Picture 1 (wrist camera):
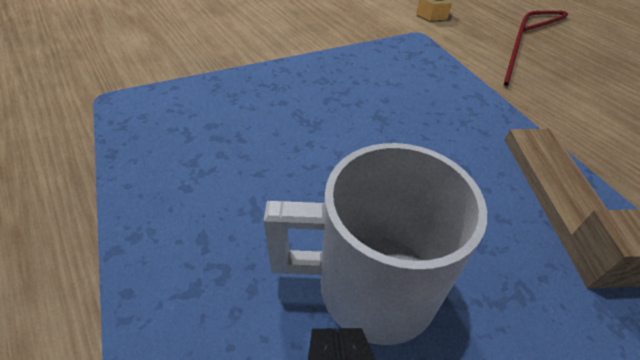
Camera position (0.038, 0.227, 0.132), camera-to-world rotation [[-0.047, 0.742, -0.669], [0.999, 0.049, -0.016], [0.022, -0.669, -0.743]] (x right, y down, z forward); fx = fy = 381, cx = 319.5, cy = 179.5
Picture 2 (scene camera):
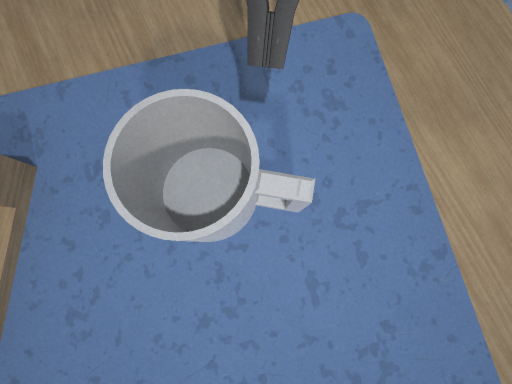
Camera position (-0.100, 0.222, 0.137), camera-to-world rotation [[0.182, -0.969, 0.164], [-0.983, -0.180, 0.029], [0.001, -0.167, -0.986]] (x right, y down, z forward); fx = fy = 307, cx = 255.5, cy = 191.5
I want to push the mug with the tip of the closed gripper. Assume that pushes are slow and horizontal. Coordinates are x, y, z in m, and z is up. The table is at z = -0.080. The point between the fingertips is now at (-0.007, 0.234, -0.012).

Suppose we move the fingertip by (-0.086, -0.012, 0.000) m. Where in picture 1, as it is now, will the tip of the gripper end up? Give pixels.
(315, 177)

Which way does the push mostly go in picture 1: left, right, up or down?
up

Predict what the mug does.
It slides, and turns clockwise by about 25° (seen from above).

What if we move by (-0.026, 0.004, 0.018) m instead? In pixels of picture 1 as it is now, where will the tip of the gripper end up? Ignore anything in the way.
(352, 264)

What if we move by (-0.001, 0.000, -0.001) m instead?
(336, 351)

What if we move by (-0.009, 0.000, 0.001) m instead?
(337, 327)
